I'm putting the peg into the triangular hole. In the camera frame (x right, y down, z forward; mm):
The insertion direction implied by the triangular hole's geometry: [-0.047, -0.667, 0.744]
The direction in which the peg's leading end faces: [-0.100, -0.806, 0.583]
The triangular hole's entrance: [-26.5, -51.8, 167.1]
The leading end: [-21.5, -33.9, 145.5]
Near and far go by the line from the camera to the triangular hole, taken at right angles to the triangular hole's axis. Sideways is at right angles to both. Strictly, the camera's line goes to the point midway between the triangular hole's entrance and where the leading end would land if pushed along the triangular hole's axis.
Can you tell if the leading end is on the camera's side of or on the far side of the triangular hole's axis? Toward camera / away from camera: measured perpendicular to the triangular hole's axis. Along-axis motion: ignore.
Camera's side
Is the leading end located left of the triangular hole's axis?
No
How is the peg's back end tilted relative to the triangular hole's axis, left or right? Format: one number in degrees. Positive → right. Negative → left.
6
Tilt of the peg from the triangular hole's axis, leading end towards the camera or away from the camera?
Towards
